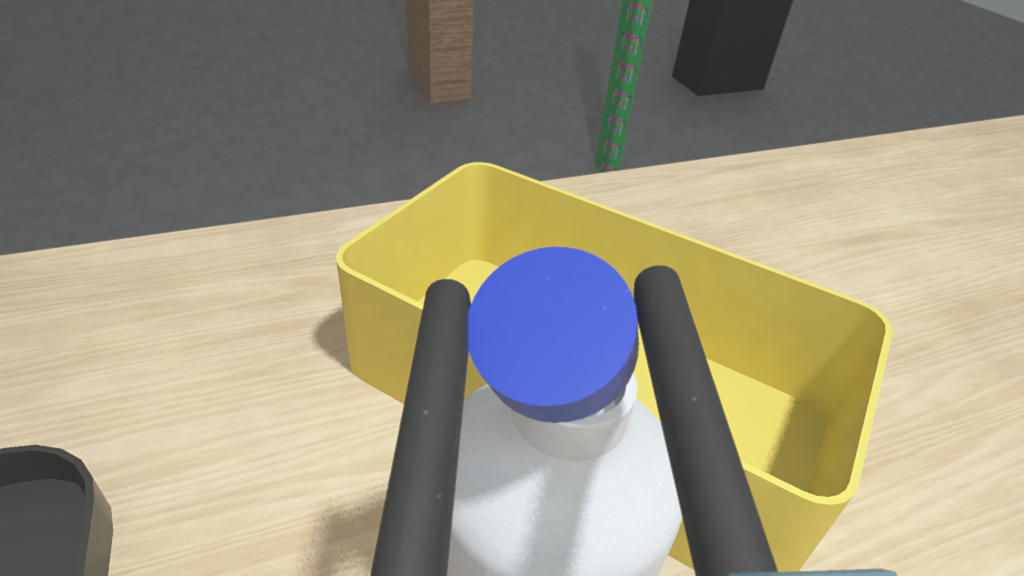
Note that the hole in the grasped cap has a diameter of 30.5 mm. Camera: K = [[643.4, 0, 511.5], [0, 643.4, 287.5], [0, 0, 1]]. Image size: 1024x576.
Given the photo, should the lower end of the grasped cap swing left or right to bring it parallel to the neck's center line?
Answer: left
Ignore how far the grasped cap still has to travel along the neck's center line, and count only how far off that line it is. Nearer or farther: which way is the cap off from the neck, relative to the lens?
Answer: Nearer
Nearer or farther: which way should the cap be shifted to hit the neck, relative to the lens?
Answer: Farther
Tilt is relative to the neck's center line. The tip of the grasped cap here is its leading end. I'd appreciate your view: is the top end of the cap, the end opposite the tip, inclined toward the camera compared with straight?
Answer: Yes
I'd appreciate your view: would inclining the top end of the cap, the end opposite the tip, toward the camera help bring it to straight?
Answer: No
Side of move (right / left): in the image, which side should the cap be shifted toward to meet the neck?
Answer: Right
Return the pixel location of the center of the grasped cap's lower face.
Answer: (558, 344)
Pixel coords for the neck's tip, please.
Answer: (576, 376)
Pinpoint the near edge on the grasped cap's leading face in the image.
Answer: (551, 423)
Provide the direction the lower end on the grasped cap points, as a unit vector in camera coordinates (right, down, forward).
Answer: [0.21, 0.44, 0.87]
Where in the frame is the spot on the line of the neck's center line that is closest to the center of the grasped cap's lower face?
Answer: (585, 328)
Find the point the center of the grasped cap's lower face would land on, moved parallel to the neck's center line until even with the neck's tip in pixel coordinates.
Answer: (550, 393)
